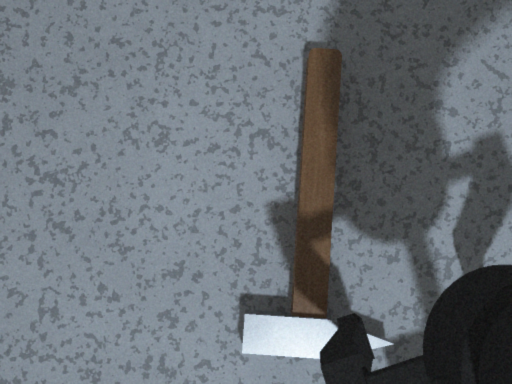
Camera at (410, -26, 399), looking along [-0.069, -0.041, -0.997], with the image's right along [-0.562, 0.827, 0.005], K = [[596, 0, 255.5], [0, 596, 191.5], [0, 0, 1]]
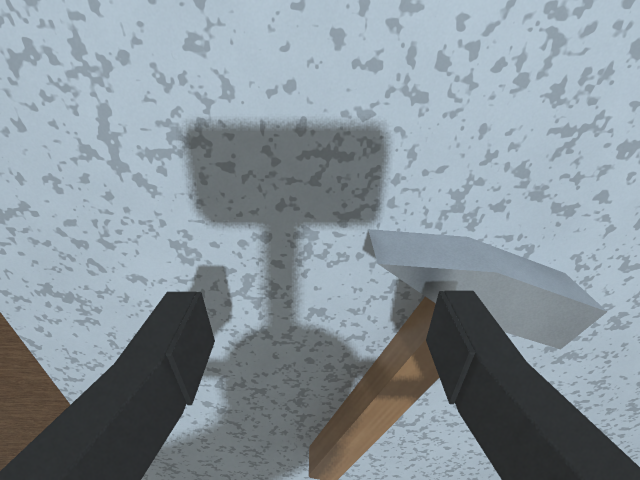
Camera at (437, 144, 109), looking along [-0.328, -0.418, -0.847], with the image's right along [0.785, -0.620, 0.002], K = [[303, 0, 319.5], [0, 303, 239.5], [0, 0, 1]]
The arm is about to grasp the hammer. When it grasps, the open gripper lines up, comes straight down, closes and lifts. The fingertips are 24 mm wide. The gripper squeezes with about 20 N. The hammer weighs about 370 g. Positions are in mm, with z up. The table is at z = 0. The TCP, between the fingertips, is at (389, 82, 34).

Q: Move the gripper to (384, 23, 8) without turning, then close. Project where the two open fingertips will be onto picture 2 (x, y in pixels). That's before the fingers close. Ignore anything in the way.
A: (309, 350) and (461, 349)

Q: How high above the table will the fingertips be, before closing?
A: 8 mm

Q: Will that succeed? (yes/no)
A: yes

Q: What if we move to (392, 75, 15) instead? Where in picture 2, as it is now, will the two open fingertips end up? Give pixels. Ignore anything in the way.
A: (242, 288) and (431, 287)

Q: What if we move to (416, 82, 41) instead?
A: (261, 295) and (520, 294)
